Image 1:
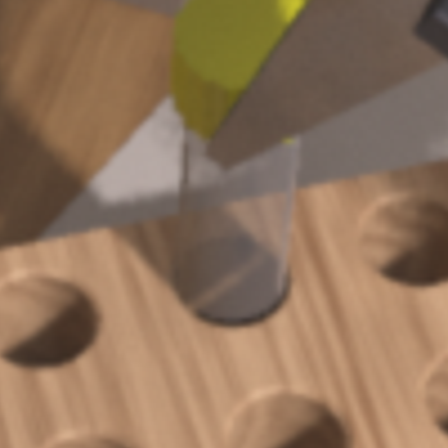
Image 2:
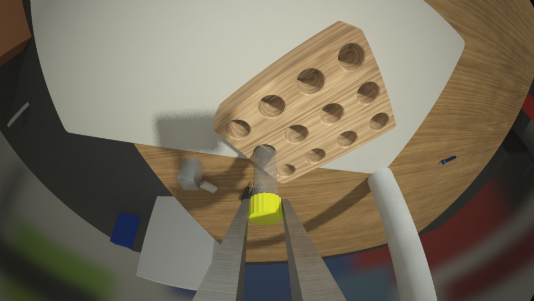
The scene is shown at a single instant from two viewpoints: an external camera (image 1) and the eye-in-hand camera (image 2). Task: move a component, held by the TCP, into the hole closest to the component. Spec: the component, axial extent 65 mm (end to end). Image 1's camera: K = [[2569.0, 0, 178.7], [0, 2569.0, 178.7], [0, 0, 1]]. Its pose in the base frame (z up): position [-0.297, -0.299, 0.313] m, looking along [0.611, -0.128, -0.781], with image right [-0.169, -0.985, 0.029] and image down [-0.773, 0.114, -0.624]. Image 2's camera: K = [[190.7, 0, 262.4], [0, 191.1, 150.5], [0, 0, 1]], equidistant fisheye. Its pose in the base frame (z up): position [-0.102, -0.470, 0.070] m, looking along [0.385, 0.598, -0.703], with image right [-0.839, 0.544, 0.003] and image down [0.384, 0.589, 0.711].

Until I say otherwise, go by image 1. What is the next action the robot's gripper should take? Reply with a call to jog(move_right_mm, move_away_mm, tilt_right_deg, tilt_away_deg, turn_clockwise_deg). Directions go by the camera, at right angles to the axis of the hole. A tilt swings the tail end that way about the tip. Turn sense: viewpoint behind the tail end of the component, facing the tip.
jog(0.1, 0.3, 0, 0, 0)
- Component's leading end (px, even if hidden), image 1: (230,278)
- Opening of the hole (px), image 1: (230,277)
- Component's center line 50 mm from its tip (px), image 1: (244,94)
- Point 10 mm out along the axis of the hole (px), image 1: (233,243)
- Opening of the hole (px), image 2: (264,152)
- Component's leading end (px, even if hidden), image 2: (264,153)
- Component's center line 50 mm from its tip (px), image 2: (265,200)
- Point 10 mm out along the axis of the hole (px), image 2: (264,161)
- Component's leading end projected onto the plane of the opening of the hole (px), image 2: (264,152)
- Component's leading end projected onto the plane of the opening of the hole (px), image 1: (230,279)
